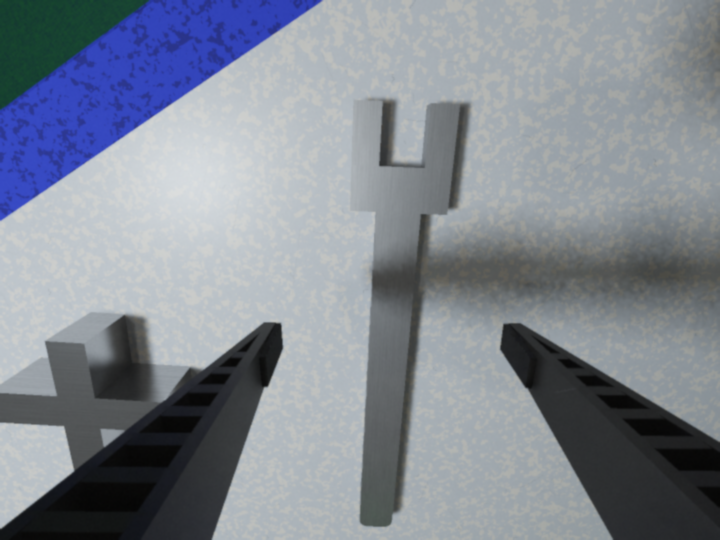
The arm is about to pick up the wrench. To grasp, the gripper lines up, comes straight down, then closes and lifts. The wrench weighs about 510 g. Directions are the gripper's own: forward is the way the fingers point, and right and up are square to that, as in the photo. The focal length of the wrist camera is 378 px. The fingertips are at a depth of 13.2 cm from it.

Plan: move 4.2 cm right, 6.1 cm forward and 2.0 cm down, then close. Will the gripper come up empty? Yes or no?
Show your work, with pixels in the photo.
Open fingertips: (390, 312) and (537, 313)
Their height above the table: 0.5 cm
Way in: a finger hits the wrench at (390, 309).
Answer: Yes

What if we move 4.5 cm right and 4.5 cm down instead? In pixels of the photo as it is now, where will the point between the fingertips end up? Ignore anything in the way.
(505, 439)

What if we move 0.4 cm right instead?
(403, 335)

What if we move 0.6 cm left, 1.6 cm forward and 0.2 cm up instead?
(373, 309)

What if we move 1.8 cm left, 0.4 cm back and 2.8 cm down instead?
(339, 408)
